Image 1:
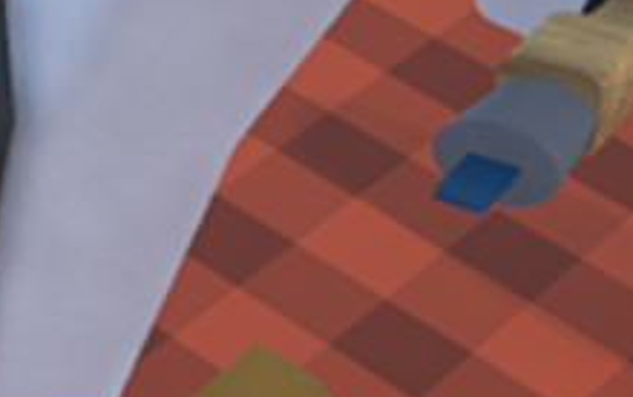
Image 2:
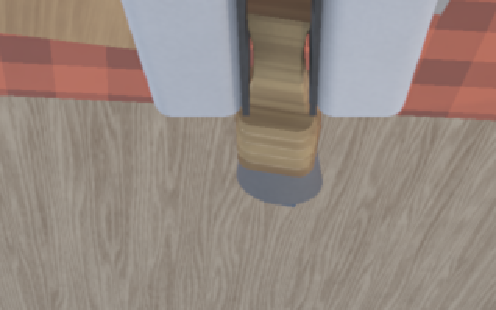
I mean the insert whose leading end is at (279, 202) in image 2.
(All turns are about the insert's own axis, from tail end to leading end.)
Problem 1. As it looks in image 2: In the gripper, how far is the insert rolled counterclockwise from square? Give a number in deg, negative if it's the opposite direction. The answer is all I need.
-10.4
